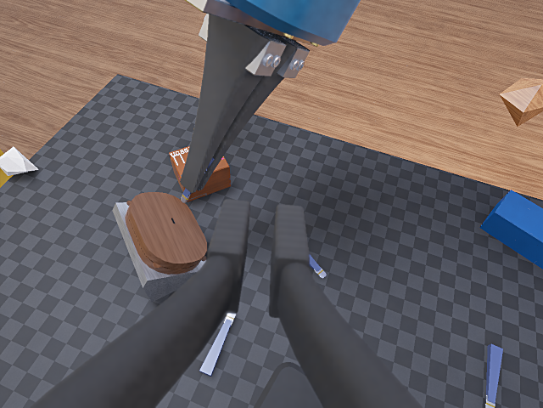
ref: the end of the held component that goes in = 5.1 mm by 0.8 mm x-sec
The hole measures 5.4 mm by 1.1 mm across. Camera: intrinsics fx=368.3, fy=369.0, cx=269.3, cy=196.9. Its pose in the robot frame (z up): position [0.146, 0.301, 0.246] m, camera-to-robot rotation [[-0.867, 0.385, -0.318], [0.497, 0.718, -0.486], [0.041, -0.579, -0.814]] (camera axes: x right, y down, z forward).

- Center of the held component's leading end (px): [182, 201]
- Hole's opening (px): [173, 220]
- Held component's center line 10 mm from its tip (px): [188, 191]
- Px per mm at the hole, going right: 1.5
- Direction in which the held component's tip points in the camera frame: [-0.51, 0.70, 0.51]
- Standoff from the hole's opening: 17.8 mm
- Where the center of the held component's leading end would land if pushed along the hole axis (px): [172, 219]
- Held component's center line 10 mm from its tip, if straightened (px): [188, 191]
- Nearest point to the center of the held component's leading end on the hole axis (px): [183, 203]
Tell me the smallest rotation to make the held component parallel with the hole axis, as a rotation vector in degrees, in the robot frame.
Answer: [0, 0, 0]
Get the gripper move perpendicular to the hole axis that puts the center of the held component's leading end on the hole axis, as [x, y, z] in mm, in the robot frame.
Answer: [0.1, 1.5, 0.1]
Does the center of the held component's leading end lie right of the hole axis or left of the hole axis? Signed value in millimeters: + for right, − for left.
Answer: -0.9
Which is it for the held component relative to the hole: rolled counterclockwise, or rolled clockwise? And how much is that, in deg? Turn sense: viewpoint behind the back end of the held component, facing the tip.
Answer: Can't tell exactly from this view: probably between 1 deg counterclockwise and 49 deg counterclockwise. A closer look or another angle would help.
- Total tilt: 0 deg
